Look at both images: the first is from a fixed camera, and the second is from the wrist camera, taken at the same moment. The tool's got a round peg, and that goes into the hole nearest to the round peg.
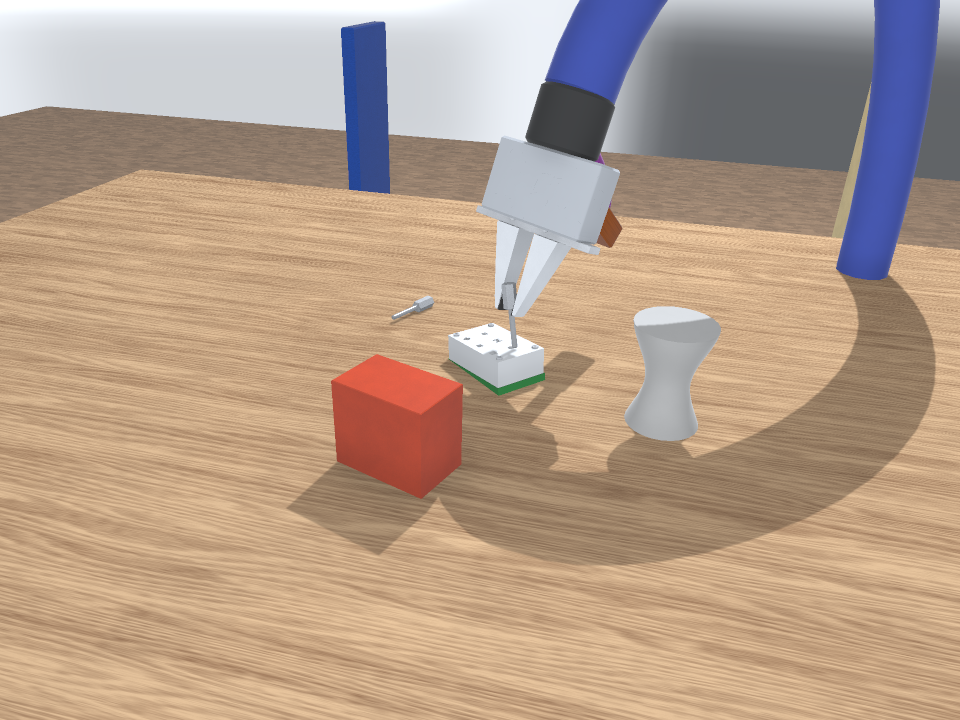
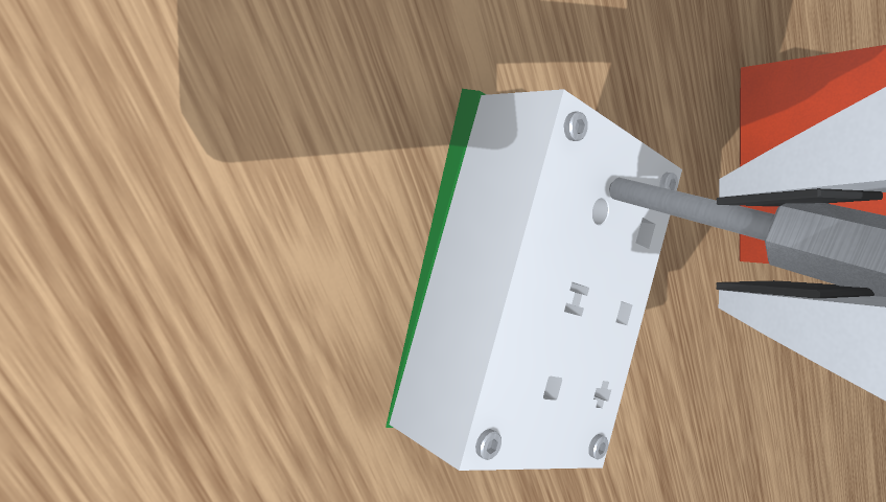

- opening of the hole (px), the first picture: (510, 347)
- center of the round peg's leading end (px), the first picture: (514, 347)
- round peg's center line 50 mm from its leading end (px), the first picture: (509, 291)
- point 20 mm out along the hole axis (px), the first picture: (510, 326)
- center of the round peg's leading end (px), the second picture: (613, 187)
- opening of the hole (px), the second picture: (600, 211)
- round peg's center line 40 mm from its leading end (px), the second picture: (810, 237)
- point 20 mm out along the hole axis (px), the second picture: (687, 221)
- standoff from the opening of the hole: 2 mm
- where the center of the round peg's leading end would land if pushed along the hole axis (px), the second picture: (607, 187)
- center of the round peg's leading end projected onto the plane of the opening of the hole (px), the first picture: (514, 349)
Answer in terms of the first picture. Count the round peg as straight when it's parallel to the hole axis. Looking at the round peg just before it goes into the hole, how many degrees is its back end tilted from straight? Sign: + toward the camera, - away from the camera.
-6°
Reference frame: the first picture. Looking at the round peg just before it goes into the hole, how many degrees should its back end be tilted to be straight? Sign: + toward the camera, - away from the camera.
+6°
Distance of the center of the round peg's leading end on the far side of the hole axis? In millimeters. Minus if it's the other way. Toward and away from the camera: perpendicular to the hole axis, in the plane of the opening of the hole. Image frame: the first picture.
-4
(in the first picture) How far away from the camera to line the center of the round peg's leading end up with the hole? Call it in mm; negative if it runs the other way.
+4
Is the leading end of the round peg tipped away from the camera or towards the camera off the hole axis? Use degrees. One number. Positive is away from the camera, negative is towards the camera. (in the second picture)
+1
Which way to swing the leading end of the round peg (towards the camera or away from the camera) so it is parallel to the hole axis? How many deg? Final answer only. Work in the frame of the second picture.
towards, 1 deg
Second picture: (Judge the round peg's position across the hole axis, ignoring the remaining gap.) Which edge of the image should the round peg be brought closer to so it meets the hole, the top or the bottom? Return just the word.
bottom
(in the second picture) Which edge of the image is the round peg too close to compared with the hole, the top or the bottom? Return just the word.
top
